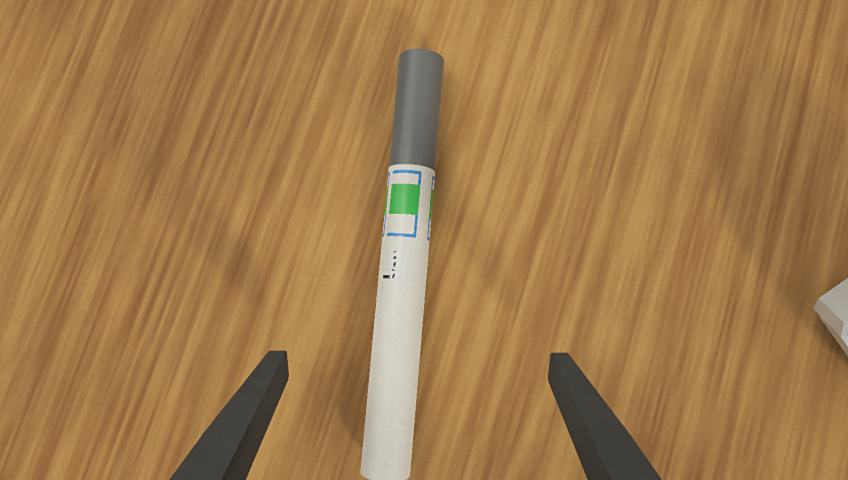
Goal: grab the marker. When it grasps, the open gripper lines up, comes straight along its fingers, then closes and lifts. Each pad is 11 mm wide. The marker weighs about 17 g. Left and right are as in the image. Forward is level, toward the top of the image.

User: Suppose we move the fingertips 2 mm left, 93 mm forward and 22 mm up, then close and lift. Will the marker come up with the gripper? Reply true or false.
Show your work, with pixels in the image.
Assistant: Open fingertips: (270, 45) and (552, 49)
Their height above the table: 38 mm
Way in: clear.
Between the pads: nothing. They close 22 mm short of it.
Answer: false

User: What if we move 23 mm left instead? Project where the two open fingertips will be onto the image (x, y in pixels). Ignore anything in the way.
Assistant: (213, 363) and (475, 365)
